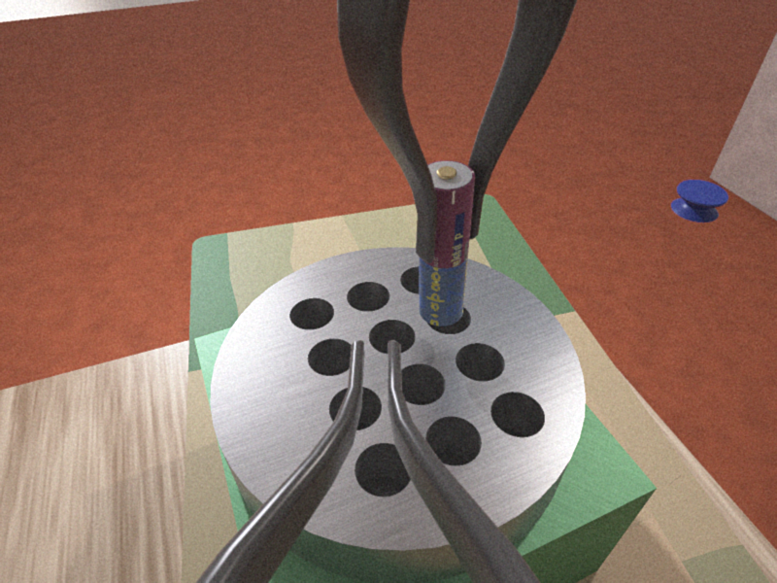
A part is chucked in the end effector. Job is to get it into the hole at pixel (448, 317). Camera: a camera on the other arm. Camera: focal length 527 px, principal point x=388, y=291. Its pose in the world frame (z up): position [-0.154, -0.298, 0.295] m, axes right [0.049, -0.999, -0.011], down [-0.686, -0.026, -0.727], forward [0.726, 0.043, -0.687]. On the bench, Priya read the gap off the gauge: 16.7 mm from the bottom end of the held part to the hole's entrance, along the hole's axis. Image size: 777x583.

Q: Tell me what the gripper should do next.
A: Shift the part 3.4 mm right and 12.3 mm away from the camera. Then slide it straight in.

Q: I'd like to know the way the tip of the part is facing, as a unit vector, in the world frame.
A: [0.03, -0.03, -1.00]

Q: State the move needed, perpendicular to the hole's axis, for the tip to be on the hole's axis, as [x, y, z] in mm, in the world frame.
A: [11.9, -4.5, 0.0]

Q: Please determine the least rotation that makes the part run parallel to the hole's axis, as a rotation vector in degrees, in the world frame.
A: [2, 2, 0]

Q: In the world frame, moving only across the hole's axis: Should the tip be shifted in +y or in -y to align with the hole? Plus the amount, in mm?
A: -y, 4.5 mm

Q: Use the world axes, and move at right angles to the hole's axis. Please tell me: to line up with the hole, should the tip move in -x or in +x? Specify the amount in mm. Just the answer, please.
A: +x, 11.9 mm
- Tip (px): x=441, y=310
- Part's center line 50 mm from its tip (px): x=445, y=211
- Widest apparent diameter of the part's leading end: 44 px
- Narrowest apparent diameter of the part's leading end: 32 px
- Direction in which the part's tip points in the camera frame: [0.04, 0.71, 0.71]
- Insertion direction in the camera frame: [0.01, 0.73, 0.69]
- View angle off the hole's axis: 44 degrees
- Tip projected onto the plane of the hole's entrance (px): x=438, y=337
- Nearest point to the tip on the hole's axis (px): x=450, y=290
